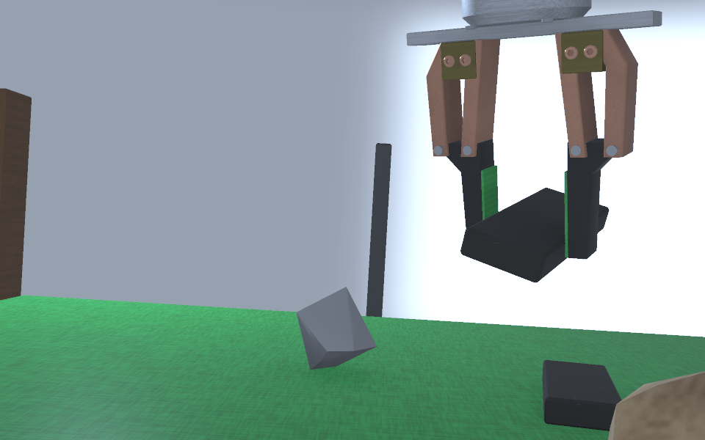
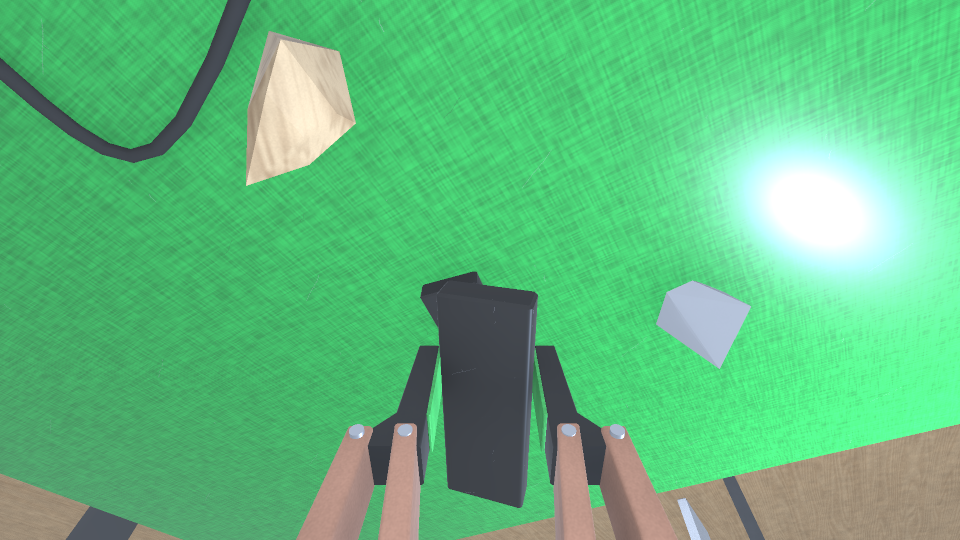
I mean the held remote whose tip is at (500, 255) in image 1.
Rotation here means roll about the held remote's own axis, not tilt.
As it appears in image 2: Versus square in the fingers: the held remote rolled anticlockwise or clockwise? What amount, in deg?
clockwise, 16.4 degrees
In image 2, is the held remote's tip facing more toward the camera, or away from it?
toward
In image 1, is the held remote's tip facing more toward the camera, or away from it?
toward
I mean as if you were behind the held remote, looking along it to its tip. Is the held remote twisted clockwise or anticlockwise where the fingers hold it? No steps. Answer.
anticlockwise
